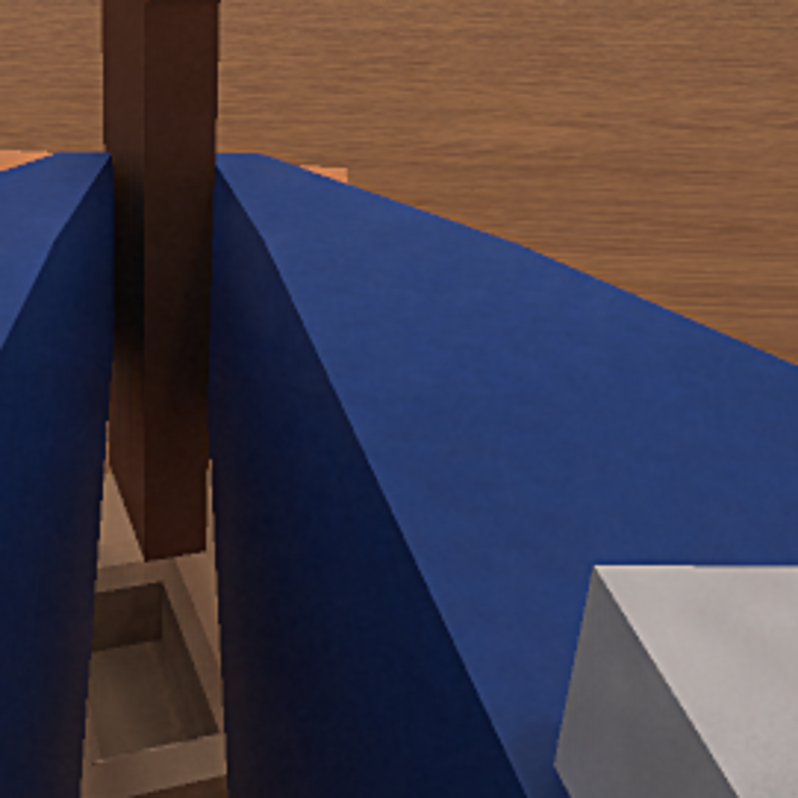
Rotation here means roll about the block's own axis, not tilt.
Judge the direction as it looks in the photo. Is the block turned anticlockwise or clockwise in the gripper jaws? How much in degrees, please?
15° anticlockwise
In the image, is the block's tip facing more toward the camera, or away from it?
Away
